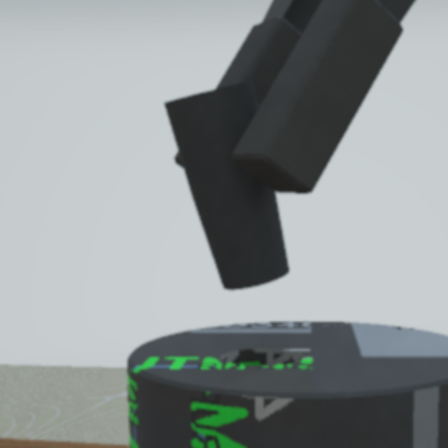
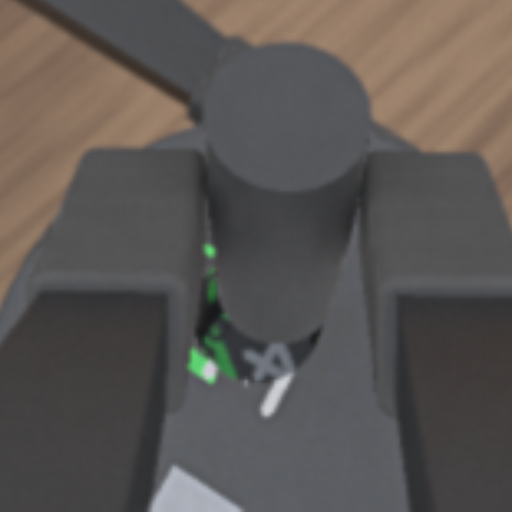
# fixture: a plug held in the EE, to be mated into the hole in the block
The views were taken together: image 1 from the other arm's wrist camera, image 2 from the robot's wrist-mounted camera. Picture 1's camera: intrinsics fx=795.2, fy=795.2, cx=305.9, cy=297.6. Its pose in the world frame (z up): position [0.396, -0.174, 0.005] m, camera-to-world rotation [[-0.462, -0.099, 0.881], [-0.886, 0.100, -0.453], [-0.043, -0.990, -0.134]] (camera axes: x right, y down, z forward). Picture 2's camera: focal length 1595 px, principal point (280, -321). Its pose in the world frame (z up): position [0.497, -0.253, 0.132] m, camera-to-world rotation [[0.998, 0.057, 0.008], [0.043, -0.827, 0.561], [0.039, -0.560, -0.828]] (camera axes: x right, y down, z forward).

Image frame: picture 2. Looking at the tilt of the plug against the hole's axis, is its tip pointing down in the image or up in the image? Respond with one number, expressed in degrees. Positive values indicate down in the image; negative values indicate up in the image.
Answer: 15
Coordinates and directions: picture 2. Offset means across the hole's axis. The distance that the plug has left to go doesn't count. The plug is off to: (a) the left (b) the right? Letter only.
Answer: b
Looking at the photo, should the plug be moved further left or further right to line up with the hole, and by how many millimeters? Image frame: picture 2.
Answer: Further left, 1.6 mm
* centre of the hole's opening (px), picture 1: (262, 356)
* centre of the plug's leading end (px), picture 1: (256, 279)
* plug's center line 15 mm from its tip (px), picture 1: (229, 176)
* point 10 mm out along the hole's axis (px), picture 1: (261, 287)
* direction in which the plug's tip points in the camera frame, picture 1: [0.23, 0.94, 0.25]
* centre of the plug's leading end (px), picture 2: (277, 286)
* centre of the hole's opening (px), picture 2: (257, 311)
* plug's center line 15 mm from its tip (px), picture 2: (282, 195)
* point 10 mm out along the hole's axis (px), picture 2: (258, 288)
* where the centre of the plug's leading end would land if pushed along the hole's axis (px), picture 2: (275, 311)
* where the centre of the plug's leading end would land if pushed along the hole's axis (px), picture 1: (257, 354)
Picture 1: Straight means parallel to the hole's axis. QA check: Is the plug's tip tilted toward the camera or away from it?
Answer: The tip is tilted 6° away from the camera.
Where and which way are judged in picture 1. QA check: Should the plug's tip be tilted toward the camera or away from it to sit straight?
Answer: The tip should be tilted 6° toward the camera.
